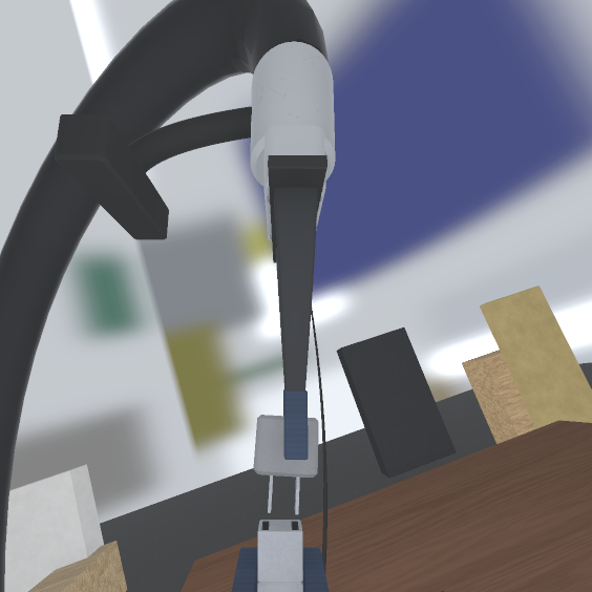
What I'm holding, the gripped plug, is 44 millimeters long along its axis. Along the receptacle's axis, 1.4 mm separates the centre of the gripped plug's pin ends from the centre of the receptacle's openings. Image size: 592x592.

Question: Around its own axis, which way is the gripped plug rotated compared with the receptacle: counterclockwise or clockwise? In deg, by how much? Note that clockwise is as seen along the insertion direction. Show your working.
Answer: Across its tip, its midline runs from (267, 511) to (298, 513)
Matched to the receptacle, that would run from (267, 511) to (298, 513)
So it's rolled about 0°
Final answer: 0°
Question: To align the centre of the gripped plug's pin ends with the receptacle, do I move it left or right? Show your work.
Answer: Tip at (282, 512), receptacle at (280, 525)
Gap along the axis ≈ 1.4 mm
Pushed straight in, it lands at (282, 515)
Its miss has a component of 2.7 px right
Scale that way ≈ 2.21 px/mm
Offset = 2.7 / 2.21 = 1.2 mm
Final answer: left
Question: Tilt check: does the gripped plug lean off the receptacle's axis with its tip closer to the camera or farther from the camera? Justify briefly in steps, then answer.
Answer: Tip at (282, 512)
20 mm back along its center line: (285, 466)
If it were straight, that would be at (282, 467)
The difference has a component of 1.4 px farther from the camera
At about 0.6 px/mm, that's 1.4 / 0.6 = 2.3 mm
Its rear end leans asin(2.3 / 20) = 7° that way, so its tip points closer to the camera
Final answer: closer
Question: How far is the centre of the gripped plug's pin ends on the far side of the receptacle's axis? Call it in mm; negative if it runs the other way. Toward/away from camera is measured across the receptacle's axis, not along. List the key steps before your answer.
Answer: Tip at (282, 512), receptacle at (280, 525)
Gap along the axis ≈ 1.4 mm
Pushed straight in, it lands at (282, 515)
Its miss has a component of 9.9 px farther from the camera
Scale that way ≈ 1.07 px/mm
Offset = 9.9 / 1.07 = 9.3 mm
Final answer: +9.3
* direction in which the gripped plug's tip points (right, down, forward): [-0.06, 0.97, -0.24]
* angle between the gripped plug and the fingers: 7°
